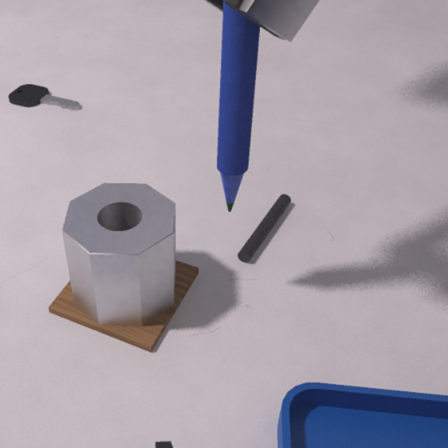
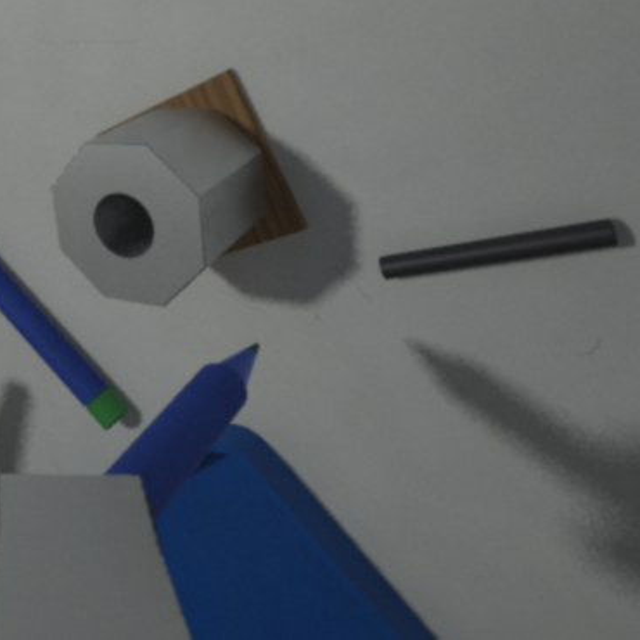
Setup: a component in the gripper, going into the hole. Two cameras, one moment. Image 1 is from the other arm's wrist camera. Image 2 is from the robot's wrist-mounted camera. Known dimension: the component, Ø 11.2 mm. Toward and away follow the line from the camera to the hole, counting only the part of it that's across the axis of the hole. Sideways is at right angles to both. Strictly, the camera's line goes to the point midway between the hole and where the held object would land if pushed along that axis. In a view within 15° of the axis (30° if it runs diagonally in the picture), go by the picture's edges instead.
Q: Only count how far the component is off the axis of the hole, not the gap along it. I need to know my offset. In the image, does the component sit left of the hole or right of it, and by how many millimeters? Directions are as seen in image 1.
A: Right of it, 41.7 mm

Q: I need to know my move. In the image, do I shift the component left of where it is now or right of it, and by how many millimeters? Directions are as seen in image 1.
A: Left of it, 41.7 mm

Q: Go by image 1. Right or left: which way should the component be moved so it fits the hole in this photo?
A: left
